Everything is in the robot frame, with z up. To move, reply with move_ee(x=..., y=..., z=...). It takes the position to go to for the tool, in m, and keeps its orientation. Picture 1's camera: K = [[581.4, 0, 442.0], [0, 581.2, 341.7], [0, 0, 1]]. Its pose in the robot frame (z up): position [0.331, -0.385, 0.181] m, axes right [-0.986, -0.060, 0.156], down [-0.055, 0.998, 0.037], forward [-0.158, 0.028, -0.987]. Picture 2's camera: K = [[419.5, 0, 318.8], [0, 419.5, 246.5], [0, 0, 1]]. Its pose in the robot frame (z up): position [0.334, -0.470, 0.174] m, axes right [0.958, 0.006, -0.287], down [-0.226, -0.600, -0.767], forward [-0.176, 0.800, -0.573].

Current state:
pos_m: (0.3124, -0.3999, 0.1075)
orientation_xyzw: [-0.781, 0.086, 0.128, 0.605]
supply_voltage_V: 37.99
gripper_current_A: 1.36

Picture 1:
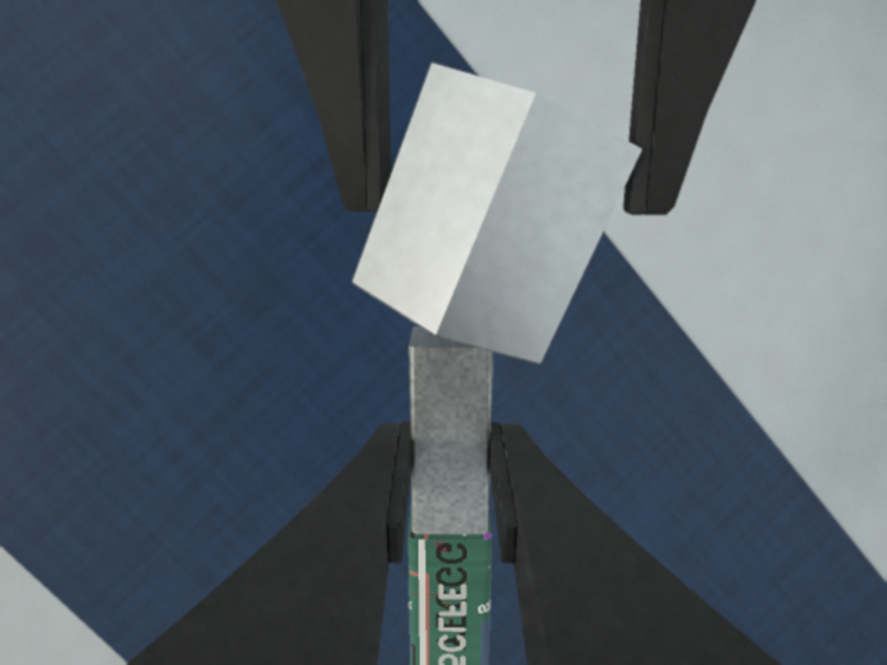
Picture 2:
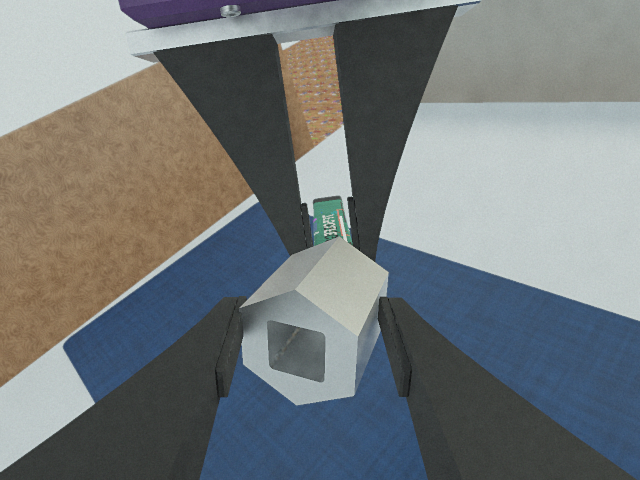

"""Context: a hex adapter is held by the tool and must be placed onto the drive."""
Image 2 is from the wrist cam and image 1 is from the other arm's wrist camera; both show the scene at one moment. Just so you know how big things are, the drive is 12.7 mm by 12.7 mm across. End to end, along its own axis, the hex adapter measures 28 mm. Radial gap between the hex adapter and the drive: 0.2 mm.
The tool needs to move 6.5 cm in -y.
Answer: move_ee(x=0.3124, y=-0.4649, z=0.1075)

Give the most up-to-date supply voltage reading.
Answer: 37.99 V
